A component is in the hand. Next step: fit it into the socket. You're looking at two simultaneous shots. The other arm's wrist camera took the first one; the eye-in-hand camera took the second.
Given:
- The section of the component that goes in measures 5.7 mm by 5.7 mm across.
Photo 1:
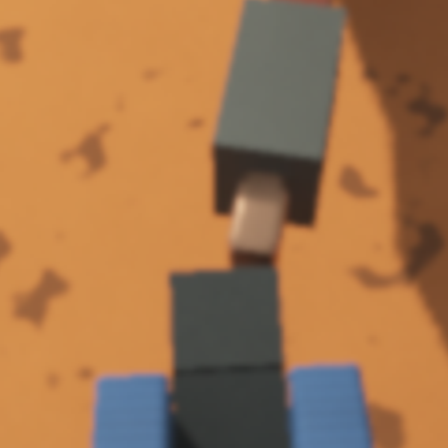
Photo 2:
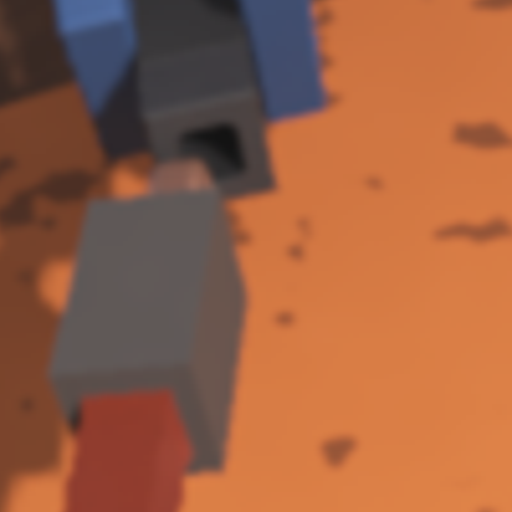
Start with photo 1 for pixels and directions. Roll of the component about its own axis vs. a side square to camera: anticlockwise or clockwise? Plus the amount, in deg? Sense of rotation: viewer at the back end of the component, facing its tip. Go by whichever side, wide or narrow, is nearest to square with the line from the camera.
Unclear from this view: probably between 28.0° clockwise and 6.0° anticlockwise. A closer look or another angle would help.
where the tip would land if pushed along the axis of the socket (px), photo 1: (252, 288)
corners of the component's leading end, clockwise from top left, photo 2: (154, 164), (201, 158), (212, 196), (166, 201)
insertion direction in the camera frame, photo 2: [-0.04, -0.65, 0.76]
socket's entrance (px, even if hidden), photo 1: (224, 289)
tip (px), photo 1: (251, 262)
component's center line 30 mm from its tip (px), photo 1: (289, 58)
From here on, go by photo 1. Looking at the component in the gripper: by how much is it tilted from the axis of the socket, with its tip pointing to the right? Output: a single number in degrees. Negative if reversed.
-12.0
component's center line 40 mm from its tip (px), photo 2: (126, 489)
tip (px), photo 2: (183, 180)
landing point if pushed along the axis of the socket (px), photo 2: (181, 164)
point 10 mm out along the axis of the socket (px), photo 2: (219, 206)
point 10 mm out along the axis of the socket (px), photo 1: (220, 207)
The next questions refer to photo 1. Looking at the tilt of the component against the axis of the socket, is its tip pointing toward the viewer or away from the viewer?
toward
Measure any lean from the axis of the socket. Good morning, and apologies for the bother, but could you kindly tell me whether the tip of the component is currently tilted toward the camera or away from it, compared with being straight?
Toward
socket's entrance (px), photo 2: (211, 155)
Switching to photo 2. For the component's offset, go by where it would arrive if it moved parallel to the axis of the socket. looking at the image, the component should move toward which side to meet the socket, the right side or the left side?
the right side
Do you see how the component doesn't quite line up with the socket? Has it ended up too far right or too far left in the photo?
It's ended up too far left.
